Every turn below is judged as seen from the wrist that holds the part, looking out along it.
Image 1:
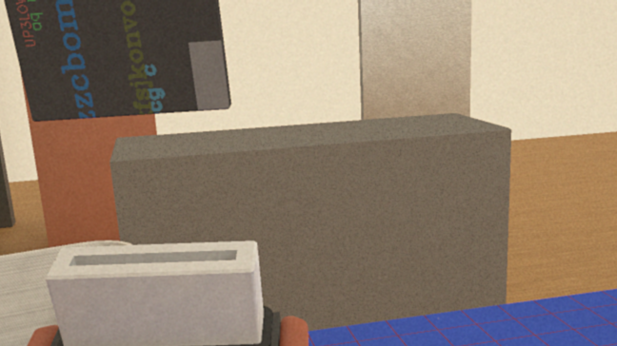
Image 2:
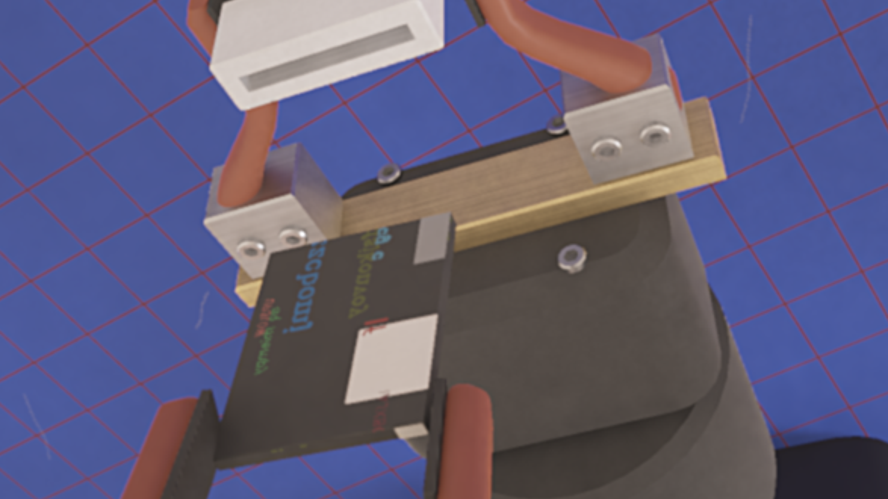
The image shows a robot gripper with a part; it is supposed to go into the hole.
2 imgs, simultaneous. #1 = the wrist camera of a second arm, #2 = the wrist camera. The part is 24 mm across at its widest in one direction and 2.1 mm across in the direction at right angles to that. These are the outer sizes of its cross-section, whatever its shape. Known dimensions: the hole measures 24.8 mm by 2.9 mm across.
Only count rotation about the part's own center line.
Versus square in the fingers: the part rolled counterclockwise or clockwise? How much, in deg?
15° counterclockwise

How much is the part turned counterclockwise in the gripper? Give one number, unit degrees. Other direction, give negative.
15
